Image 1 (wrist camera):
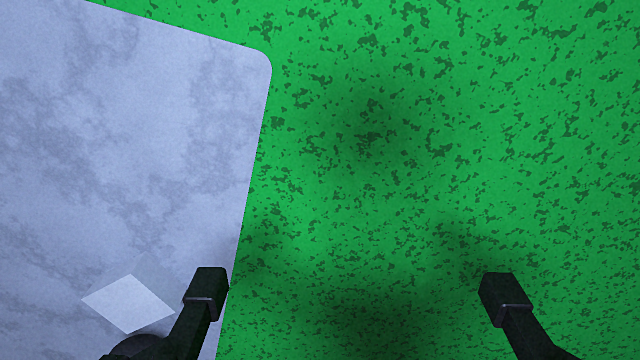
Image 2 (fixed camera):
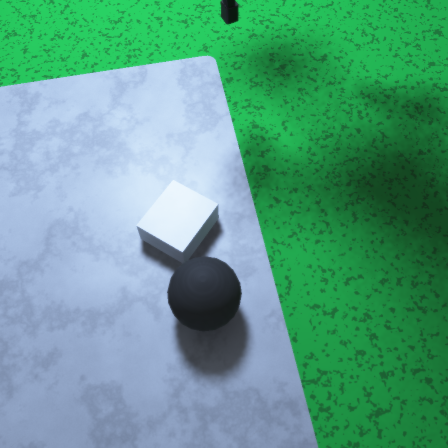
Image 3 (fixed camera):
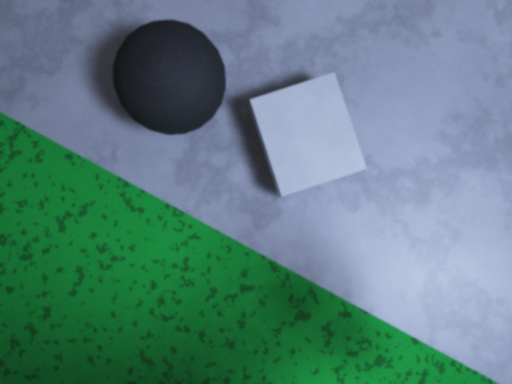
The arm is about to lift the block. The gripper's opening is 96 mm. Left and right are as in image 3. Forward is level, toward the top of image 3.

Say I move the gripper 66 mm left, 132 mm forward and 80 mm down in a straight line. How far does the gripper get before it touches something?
About 156 mm
